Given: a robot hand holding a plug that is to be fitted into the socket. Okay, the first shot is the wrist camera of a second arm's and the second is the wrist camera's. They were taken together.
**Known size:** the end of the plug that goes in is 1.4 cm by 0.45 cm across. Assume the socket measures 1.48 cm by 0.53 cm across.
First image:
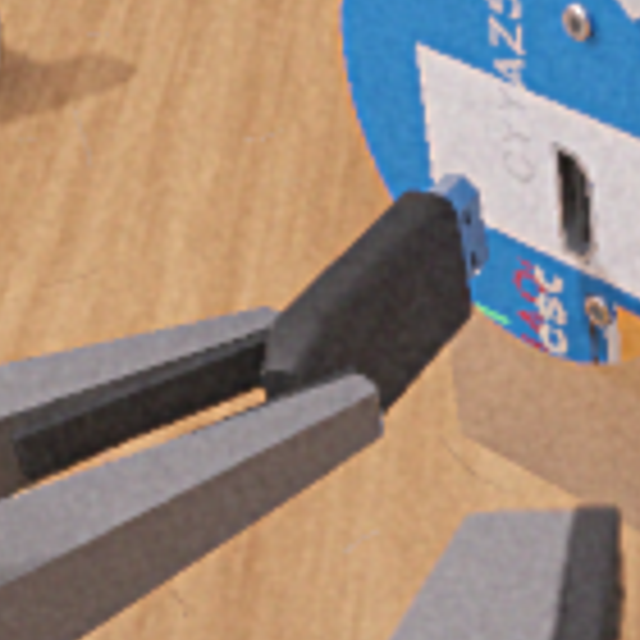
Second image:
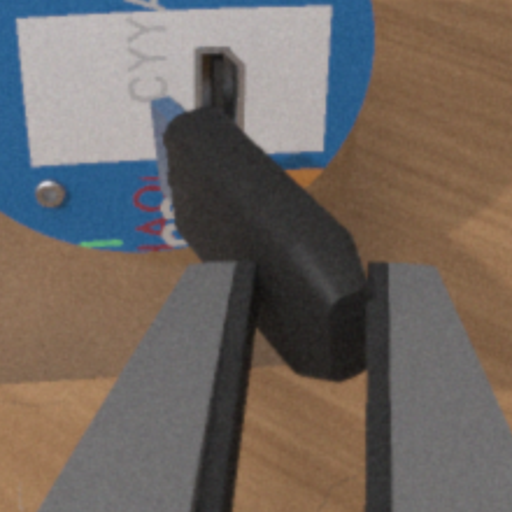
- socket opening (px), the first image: (575, 206)
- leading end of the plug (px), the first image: (469, 222)
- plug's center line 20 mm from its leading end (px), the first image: (396, 298)
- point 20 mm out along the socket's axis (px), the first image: (461, 269)
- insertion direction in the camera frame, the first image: [0.64, -0.47, 0.60]
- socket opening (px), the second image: (219, 98)
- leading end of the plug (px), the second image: (169, 141)
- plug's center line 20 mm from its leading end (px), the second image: (235, 212)
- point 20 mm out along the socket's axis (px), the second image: (232, 171)
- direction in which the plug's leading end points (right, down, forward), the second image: [-0.54, -0.51, 0.67]
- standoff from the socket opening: 11.5 mm
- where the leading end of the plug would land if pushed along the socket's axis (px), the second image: (166, 101)
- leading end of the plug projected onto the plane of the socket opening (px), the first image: (533, 187)
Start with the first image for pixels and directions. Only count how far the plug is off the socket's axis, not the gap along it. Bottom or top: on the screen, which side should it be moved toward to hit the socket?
bottom
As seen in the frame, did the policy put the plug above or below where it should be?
Above
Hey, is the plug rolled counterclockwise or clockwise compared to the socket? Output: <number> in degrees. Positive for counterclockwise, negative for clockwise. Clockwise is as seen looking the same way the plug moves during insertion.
3.9
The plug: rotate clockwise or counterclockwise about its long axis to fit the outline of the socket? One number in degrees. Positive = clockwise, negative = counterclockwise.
3.9
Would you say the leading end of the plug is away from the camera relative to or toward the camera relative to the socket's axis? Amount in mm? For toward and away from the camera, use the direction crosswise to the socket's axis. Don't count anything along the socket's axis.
away, 6.1 mm
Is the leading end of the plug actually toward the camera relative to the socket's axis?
no
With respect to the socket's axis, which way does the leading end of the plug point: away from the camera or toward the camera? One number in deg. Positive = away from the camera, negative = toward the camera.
17.6
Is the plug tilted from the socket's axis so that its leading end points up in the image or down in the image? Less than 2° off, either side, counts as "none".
up
